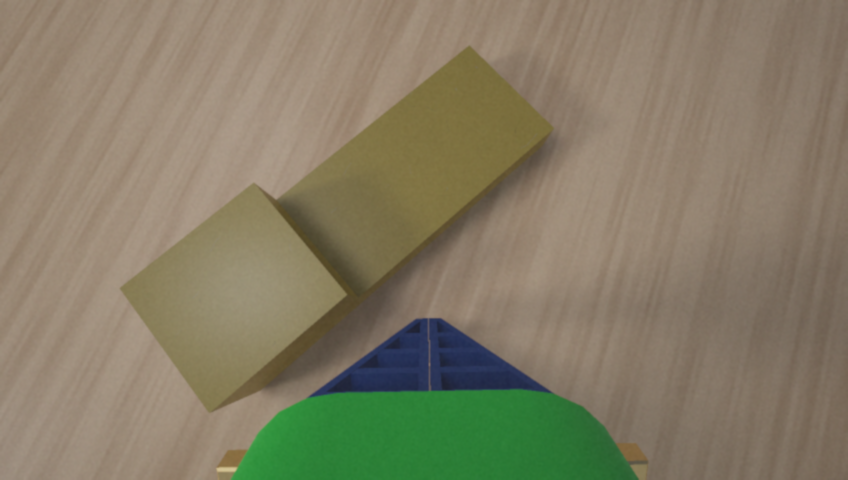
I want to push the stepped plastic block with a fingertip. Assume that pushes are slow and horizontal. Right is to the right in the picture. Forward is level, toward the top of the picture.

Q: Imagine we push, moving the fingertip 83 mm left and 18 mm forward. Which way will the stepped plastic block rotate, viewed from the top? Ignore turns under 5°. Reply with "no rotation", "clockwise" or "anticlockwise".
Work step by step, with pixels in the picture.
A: The push goes from [428, 333] to [216, 285].
In the picture, it goes mostly left.
The center of mass is at [336, 233].
The push's line passes below the center of mass.
Pushing left, below the center of mass, turns it clockwise.
Answer: clockwise
